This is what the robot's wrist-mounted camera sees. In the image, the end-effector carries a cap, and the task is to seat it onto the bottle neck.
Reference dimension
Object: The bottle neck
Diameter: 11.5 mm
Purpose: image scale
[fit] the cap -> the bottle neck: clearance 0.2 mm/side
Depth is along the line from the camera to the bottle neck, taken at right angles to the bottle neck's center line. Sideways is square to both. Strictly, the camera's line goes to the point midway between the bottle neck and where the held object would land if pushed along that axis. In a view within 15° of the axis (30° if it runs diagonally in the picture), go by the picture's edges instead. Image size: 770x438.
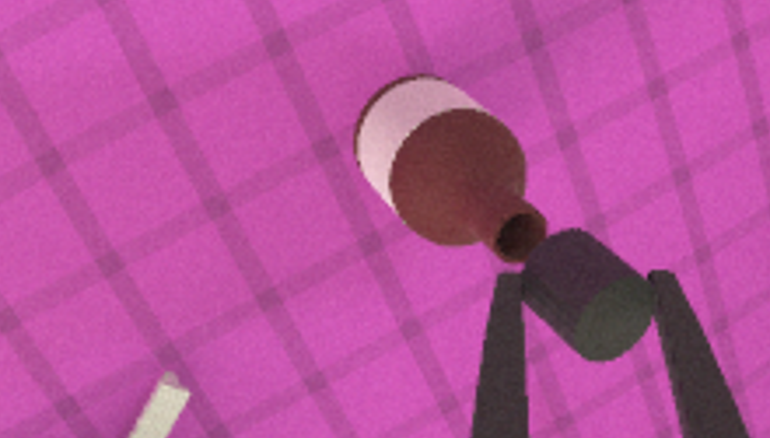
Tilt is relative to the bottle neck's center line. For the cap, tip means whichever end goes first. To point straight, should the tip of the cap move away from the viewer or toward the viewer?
away
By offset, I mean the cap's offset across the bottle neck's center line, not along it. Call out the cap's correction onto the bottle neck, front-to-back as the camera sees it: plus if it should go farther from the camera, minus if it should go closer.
-4.2 mm
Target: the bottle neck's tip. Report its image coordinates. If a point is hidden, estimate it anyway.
(520, 236)
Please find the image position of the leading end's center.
(559, 270)
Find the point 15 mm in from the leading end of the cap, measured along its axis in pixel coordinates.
(608, 312)
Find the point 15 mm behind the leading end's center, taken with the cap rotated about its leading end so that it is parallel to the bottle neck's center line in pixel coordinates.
(600, 308)
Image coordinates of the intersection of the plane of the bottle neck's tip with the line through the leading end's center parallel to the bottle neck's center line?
(535, 247)
